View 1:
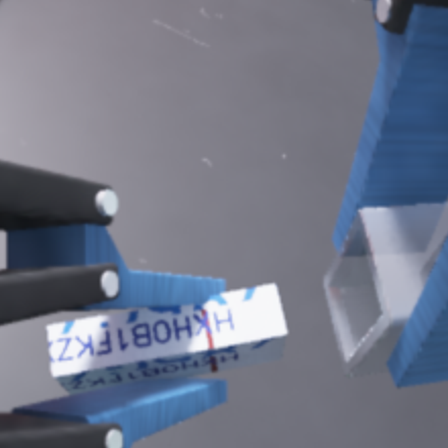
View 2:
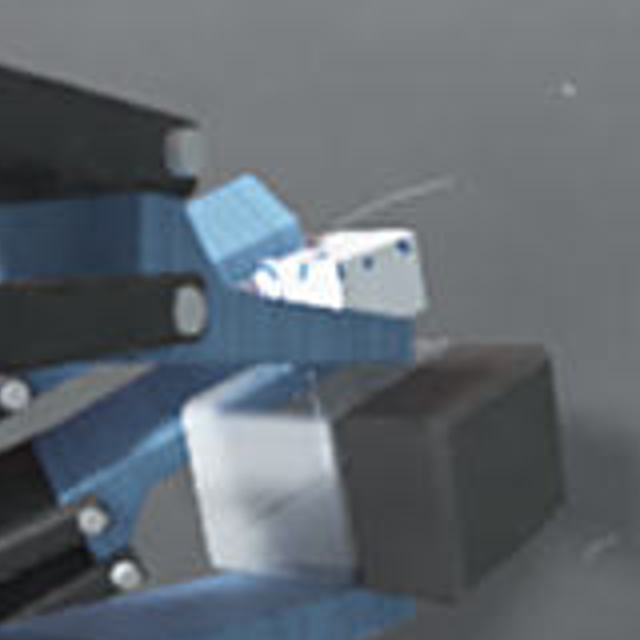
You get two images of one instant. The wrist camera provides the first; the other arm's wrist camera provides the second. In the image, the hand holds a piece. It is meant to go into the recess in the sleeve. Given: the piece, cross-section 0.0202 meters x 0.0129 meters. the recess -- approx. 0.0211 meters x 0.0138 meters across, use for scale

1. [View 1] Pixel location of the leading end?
[278, 323]

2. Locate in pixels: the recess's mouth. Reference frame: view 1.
[352, 298]

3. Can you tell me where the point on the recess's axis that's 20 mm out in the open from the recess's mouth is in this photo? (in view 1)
[252, 310]

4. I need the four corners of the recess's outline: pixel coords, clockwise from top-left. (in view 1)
[358, 241], [377, 309], [346, 350], [331, 289]

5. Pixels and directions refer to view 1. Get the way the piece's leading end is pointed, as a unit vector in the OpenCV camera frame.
[0.98, -0.18, 0.00]

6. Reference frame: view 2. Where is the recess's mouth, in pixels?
[266, 450]

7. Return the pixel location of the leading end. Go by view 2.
[381, 285]

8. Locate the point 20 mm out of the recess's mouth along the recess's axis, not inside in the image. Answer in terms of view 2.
[158, 441]

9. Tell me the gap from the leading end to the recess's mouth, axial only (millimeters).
5

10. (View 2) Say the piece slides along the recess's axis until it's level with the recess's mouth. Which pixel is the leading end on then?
[408, 285]

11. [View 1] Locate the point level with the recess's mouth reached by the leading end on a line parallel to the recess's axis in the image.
[298, 321]

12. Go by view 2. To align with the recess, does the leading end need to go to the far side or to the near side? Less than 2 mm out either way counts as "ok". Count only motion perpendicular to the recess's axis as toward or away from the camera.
near side

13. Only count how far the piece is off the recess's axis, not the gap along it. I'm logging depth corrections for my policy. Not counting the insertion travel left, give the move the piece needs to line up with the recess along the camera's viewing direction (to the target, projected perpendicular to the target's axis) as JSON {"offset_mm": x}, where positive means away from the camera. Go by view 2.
{"offset_mm": -35}

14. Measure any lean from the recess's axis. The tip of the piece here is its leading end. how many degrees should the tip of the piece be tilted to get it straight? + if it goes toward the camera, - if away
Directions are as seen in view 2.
-7.6°

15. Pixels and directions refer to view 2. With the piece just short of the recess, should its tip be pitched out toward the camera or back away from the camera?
Back away from the camera

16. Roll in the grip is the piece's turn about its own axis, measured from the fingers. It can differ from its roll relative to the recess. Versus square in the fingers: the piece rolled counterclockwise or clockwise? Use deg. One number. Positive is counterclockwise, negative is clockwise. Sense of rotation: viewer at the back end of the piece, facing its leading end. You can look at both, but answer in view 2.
24.0

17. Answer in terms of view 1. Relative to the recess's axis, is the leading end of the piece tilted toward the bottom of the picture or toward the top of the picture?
up

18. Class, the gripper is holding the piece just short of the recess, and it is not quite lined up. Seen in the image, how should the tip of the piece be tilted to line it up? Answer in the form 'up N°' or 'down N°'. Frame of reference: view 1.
down 4.3°
